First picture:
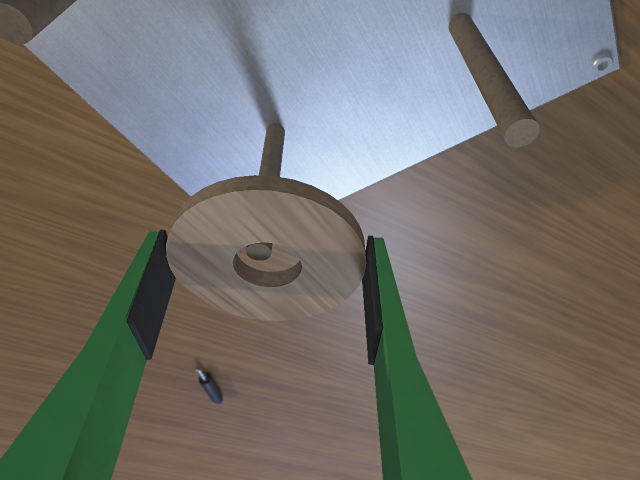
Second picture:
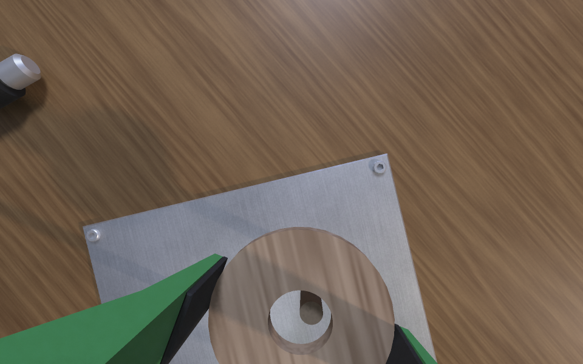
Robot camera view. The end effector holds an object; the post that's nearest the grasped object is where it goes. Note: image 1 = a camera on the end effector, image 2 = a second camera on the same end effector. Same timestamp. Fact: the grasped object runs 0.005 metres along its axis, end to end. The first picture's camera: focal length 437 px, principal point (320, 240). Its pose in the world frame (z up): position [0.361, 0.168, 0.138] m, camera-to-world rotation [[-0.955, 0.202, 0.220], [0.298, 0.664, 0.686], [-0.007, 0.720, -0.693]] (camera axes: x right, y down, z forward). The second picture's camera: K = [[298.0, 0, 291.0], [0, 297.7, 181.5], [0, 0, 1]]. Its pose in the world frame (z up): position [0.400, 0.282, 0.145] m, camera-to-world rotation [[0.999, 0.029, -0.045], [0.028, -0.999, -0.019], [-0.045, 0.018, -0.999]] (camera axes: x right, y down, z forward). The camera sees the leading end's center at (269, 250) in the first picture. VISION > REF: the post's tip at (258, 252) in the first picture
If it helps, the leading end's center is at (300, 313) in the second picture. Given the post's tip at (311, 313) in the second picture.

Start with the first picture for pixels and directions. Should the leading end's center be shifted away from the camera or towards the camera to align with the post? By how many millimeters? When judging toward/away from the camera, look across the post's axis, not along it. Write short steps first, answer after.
The first picture: leading end at (269, 250), post at (258, 252)
The second picture: leading end at (300, 313), post at (311, 313)
Let g be the gap along the axis, d the offset away from the first picture's camera, and s the offset to the right in the first picture
s ≈ 2.7 mm
In the first picture it looks -0.9 mm out along the axis: 0.75 g + 0.67 d - 0.01 s = -0.9
In the second picture it looks 0.0 mm out along the axis: 0.42 g - 0.77 d - 0.48 s = 0.0
Solving: g = 0.2 mm, d = -1.6 mm
So: 1.6 mm away
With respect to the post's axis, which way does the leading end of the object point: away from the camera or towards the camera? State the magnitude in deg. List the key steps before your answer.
Leading end at (269, 250)
10 mm back along its center line: (265, 280)
If it were straight, that would be at (265, 280)
The difference has a component of 0.1 px away from the camera
At about 2.55 px/mm, that's 0.1 / 2.55 = 0.0 mm
Its rear end leans asin(0.0 / 10) = 0° that way
So: 0 degrees
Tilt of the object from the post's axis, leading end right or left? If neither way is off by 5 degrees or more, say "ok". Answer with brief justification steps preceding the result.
Leading end at (269, 250)
10 mm back along its center line: (265, 280)
If it were straight, that would be at (265, 280)
The difference has a component of 0.0 px right
At about 4.13 px/mm, that's 0.0 / 4.13 = 0.0 mm
Its rear end leans asin(0.0 / 10) = 0° that way
So: ok
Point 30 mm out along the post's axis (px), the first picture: (243, 356)
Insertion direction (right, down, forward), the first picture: [0.01, -0.72, 0.69]
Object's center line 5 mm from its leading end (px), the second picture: (300, 322)
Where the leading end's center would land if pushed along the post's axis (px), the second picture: (300, 313)
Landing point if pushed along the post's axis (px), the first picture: (269, 249)
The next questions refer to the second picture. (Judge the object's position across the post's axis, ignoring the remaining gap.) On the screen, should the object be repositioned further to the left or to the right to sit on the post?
It should be repositioned further to the right.
